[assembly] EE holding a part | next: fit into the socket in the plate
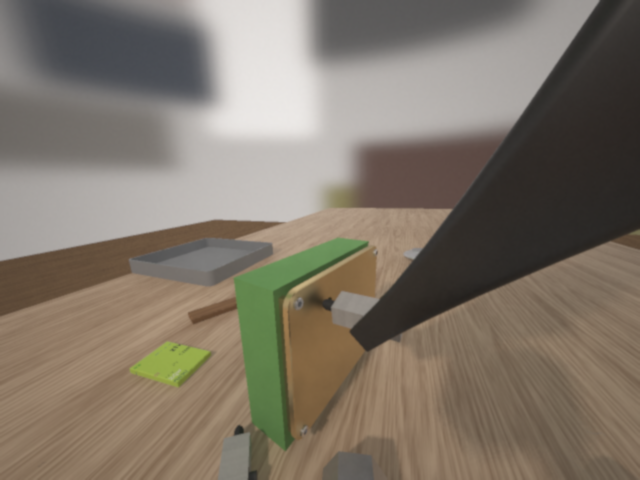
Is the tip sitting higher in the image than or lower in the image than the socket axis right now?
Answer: lower
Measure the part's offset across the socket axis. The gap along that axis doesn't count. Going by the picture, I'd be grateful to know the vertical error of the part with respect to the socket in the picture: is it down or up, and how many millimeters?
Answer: Down, 1.4 mm
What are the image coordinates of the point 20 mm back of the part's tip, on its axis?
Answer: (363, 313)
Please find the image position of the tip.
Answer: (324, 303)
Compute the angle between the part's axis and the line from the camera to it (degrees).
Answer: 67 degrees
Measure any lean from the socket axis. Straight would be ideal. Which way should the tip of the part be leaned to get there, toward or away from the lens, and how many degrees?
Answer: Away from the lens, 6°
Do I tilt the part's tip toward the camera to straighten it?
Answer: No.
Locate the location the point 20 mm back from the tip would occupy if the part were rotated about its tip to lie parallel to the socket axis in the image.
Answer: (361, 315)
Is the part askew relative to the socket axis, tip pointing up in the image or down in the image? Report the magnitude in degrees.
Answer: down, 4 degrees
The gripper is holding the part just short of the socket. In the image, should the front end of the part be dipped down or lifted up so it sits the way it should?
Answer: up
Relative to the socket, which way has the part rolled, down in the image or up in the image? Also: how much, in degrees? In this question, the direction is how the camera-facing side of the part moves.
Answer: Hard to tell from this view: probably between 5 degrees up and 34 degrees down. A closer look or another angle would help.
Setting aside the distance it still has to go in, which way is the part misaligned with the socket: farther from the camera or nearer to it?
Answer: Nearer
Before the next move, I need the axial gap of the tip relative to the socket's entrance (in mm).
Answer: 0.4 mm
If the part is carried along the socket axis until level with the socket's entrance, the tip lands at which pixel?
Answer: (323, 303)
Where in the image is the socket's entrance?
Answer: (329, 302)
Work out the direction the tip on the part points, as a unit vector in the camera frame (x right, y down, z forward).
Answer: [-0.87, -0.11, 0.47]
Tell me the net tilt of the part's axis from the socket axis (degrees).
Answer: 7 degrees
